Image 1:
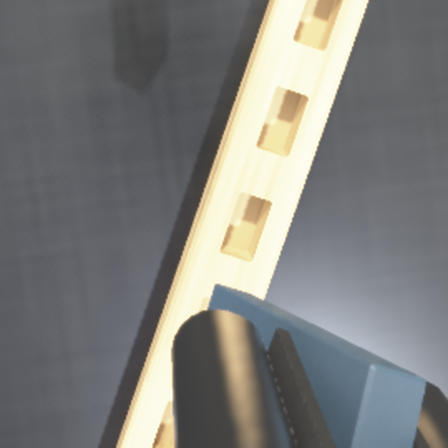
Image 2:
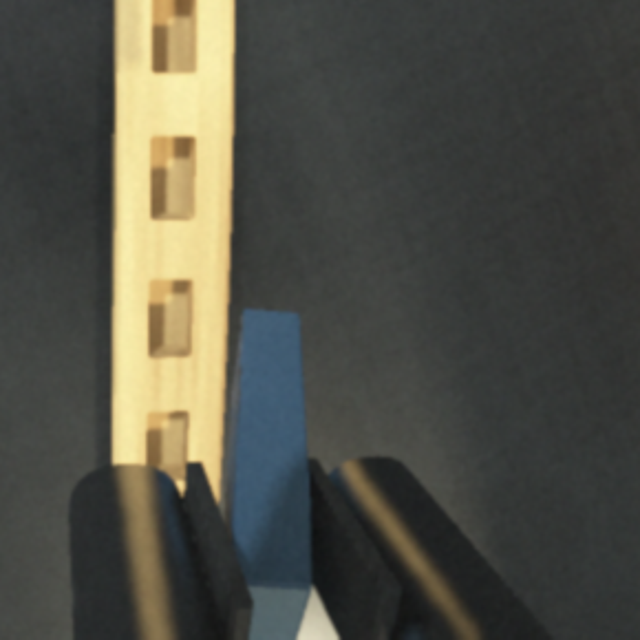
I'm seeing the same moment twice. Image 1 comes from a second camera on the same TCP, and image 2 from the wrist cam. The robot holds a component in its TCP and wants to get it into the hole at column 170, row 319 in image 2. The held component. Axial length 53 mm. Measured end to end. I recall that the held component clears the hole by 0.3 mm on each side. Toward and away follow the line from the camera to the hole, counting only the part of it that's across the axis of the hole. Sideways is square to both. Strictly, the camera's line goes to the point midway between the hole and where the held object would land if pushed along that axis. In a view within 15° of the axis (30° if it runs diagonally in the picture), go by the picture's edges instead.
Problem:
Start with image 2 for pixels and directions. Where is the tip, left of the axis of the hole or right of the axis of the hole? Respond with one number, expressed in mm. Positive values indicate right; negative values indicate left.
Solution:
11.6

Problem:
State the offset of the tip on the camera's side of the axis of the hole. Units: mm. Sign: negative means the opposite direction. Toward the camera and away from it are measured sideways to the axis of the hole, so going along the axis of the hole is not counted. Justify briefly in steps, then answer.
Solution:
Image 2: tip at (264, 354), hole at (170, 319)
Image 1: tip at (220, 330), hole at (245, 227)
Let g be the gap along the axis, d the offset away from image 2's camera, and s the offset to the right in image 2
s ≈ 11.6 mm
In image 2 it looks 10.9 mm out along the axis: 0.32 g + 0.94 d - 0.09 s = 10.9
In image 1 it looks 16.1 mm out along the axis: 0.33 g - 0.92 d - 0.2 s = 16.1
Solving: g = 46.8 mm, d = -3.2 mm
Final answer: 3.2

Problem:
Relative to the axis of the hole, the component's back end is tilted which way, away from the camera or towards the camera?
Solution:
away

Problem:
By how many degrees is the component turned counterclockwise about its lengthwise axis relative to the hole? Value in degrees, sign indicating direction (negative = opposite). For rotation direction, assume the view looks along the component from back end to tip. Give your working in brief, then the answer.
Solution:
Across its tip, its midline runs from (240, 351) to (289, 356)
Matched to the hole, that would run from (240, 352) to (289, 355)
So it's rolled about 2° clockwise
Final answer: -2

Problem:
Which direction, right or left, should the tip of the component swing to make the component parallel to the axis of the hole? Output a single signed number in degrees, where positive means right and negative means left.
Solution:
-18
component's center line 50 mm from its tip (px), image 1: (371, 434)
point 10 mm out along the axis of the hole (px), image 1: (251, 239)
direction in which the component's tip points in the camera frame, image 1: [-0.35, 0.13, 0.93]
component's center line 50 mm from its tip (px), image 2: (260, 610)
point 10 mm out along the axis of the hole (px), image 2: (176, 334)
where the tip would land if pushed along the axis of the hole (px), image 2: (212, 279)
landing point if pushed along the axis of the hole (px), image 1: (204, 247)
